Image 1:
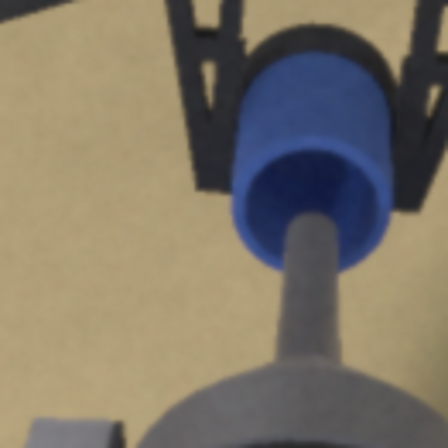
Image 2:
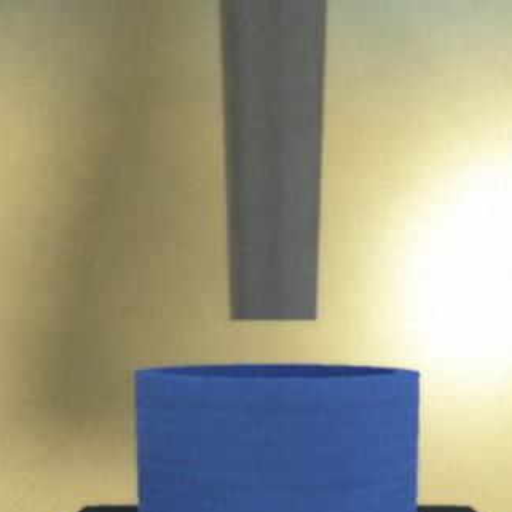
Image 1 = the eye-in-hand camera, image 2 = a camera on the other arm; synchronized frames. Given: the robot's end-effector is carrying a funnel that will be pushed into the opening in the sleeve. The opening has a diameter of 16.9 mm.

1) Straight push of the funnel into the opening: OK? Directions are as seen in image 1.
Yes. It's lined up and straight, so push it straight in.

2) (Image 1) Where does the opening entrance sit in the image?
(311, 209)

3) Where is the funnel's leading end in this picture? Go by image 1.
(312, 235)

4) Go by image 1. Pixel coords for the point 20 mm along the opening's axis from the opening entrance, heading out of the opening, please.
(308, 300)

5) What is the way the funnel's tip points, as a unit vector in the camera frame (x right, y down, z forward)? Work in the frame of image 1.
[0.04, -0.68, 0.73]

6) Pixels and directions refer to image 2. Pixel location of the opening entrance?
(277, 370)

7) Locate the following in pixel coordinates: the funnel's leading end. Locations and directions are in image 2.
(272, 320)

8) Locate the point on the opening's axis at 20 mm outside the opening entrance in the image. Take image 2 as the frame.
(277, 68)

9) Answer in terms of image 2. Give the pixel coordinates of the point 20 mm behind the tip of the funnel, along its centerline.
(272, 17)

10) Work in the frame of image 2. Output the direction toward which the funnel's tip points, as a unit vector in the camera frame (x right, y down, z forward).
[0.00, 0.97, 0.22]

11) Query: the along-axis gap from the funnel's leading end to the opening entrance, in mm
3.5 mm

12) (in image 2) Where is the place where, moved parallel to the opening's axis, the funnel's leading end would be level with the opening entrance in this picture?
(272, 369)

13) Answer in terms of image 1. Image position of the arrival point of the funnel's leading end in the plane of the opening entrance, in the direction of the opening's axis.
(312, 220)

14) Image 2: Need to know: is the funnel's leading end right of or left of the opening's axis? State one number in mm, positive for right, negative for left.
-0.3
